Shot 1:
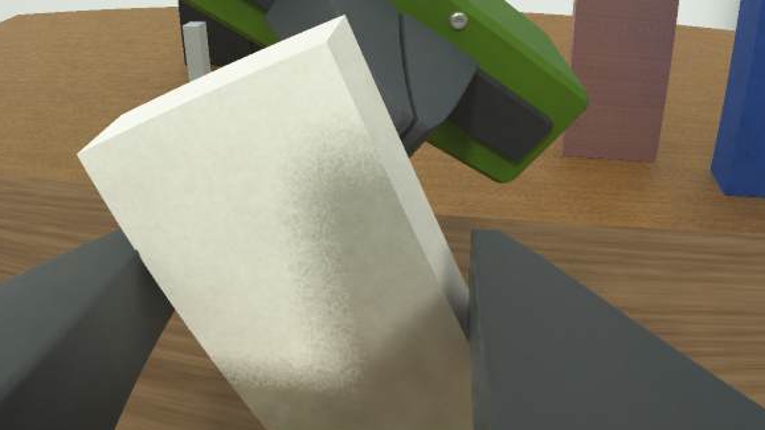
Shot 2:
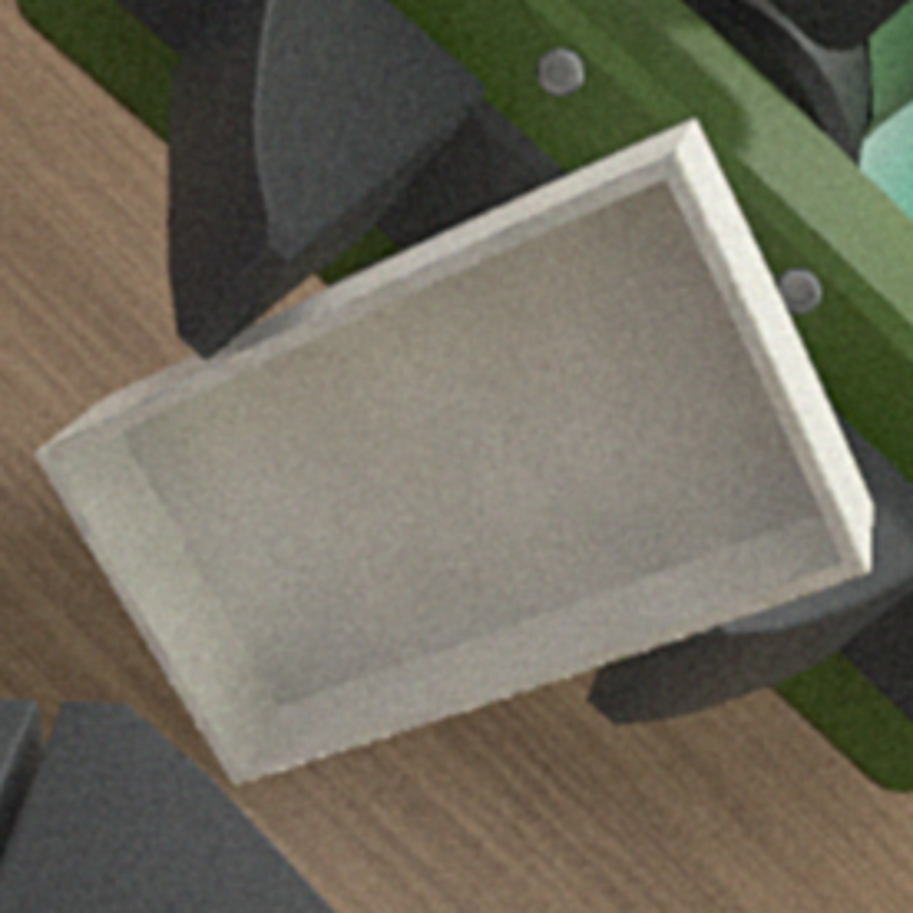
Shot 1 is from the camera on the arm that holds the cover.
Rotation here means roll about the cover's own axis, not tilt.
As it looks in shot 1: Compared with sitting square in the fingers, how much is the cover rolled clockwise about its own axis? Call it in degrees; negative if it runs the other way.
-22
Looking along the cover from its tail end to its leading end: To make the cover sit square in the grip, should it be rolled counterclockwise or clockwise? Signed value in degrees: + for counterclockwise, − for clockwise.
-22
